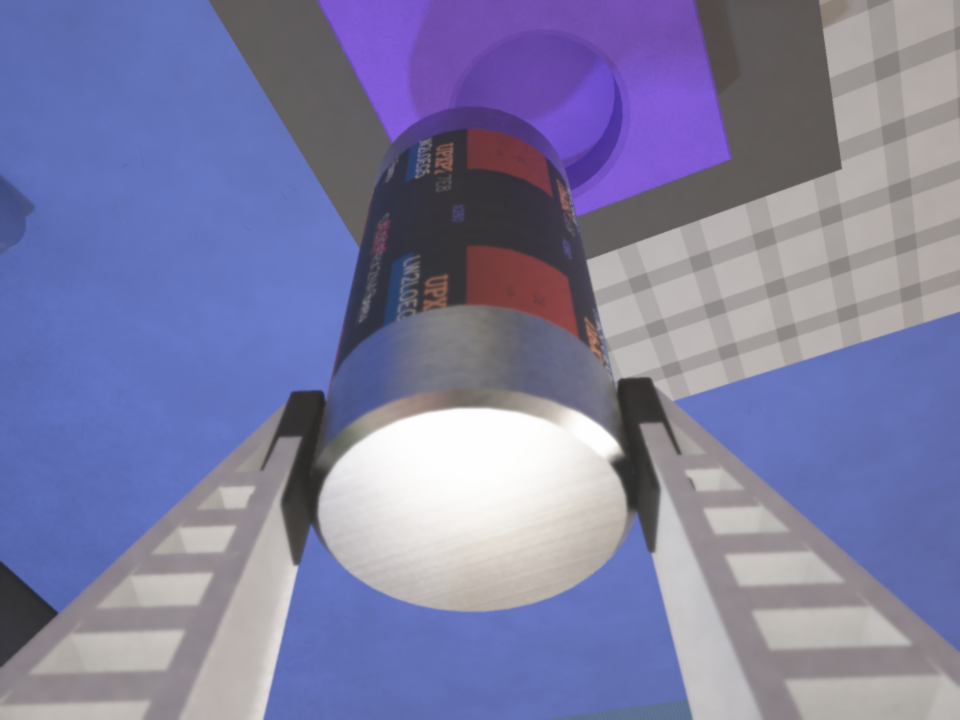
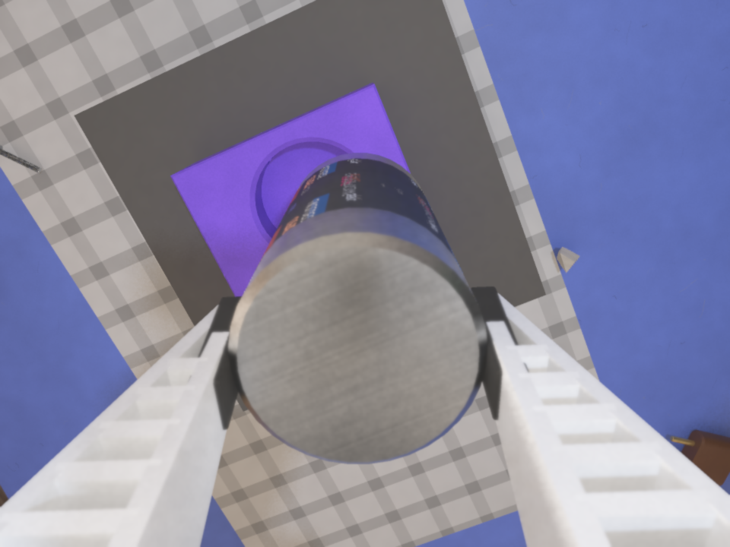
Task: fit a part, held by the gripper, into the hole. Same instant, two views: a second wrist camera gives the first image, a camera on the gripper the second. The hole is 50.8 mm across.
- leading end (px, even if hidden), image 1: (471, 198)
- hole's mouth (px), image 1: (538, 125)
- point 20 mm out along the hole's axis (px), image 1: (543, 153)
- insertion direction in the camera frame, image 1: [-0.01, -0.63, 0.78]
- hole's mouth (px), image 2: (313, 202)
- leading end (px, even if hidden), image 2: (359, 221)
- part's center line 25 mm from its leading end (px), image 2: (359, 241)
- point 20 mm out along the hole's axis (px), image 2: (309, 212)
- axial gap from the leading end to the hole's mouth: 42.8 mm
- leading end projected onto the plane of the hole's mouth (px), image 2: (360, 197)
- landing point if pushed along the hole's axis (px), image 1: (471, 131)
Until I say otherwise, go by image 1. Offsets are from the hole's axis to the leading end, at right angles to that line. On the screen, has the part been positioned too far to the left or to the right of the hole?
It has been positioned too far to the left.
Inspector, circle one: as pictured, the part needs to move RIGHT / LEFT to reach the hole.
Right
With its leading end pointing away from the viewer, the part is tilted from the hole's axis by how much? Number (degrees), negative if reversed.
1
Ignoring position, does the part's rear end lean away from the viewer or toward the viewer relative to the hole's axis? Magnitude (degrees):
1° toward
